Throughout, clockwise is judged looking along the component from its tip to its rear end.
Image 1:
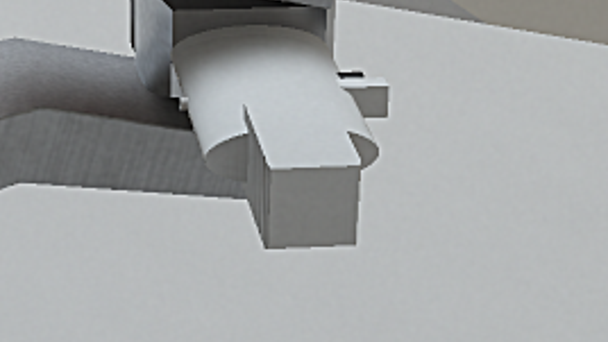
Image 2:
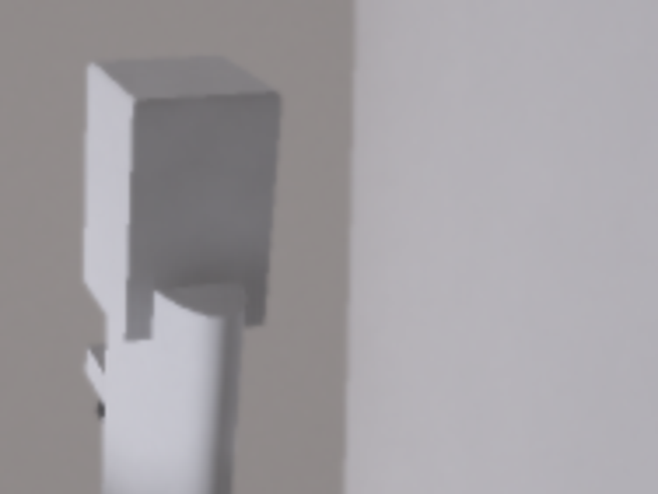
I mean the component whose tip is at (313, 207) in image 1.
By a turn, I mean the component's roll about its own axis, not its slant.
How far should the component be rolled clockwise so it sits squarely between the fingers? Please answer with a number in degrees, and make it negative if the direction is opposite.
15
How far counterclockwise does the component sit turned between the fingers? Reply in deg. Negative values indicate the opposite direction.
15
